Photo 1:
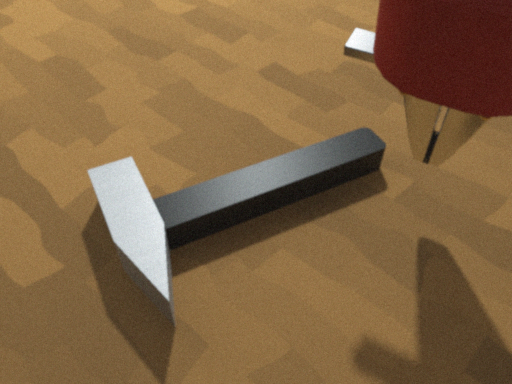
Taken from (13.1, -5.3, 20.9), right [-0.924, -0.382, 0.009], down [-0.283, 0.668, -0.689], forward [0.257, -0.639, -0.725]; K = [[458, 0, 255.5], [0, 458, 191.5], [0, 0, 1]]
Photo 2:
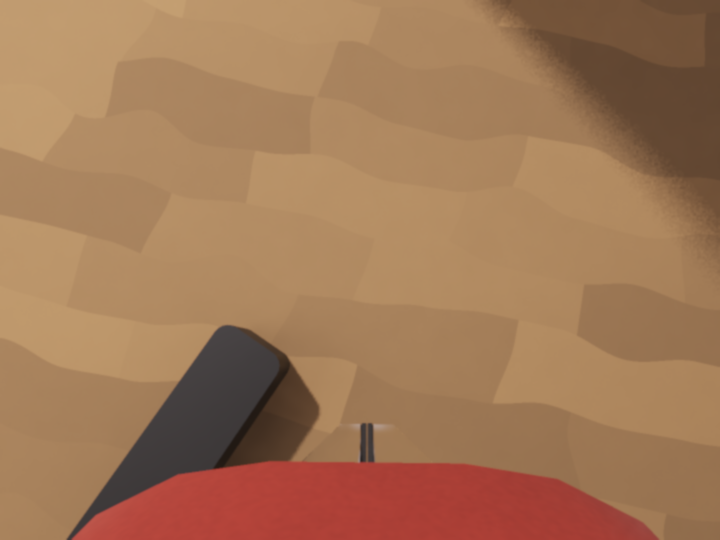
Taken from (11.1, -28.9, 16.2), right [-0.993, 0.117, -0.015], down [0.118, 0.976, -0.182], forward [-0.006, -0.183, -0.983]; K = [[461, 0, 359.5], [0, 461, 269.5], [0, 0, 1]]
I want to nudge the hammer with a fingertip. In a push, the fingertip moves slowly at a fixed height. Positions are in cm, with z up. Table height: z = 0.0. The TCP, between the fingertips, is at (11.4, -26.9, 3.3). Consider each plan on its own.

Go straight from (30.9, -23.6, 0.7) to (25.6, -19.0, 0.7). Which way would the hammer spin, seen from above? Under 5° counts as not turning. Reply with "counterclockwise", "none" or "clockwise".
none

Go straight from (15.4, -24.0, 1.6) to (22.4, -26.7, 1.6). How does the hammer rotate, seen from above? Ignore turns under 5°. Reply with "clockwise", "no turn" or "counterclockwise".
counterclockwise

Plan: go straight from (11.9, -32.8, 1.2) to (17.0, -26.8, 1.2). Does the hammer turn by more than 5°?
No.

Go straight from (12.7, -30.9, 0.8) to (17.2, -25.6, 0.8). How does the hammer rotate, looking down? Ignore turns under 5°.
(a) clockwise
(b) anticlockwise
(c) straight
c

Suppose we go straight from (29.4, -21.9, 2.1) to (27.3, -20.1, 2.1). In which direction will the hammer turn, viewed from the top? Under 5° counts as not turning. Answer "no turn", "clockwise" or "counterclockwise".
no turn
